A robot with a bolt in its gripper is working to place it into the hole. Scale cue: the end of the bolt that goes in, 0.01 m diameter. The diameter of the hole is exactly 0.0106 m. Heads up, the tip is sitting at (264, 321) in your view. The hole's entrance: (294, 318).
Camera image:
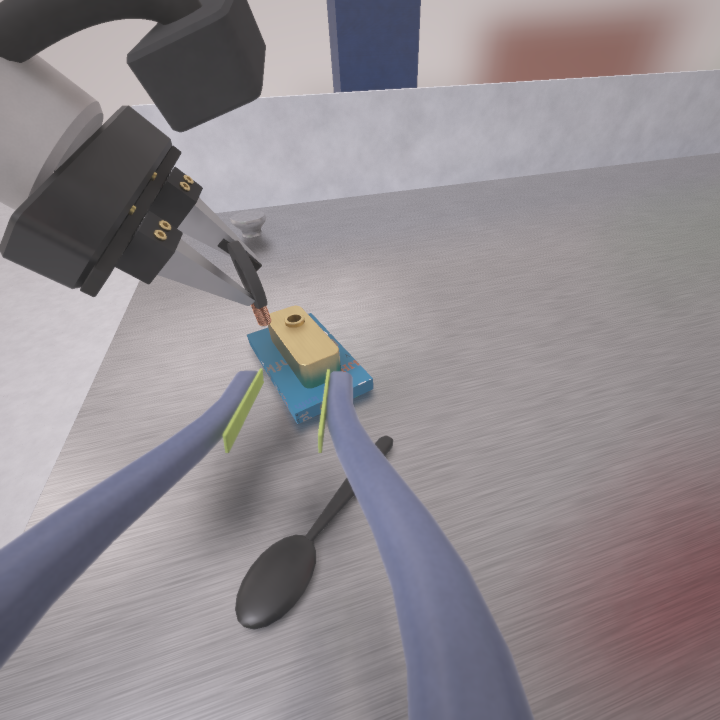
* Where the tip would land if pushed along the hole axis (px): (266, 328)
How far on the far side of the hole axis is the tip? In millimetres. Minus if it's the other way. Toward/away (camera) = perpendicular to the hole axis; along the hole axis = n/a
-5.8
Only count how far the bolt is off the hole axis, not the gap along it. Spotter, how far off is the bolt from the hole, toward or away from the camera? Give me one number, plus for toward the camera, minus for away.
+5.8 mm
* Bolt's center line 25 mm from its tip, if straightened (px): (256, 290)
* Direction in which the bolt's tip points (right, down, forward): [0.02, 0.61, 0.79]
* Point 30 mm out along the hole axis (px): (286, 281)
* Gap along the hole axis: 5.6 mm
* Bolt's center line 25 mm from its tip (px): (254, 295)
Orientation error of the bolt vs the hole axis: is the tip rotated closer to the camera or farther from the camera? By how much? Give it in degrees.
12 degrees farther
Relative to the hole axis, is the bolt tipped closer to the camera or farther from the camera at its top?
Closer
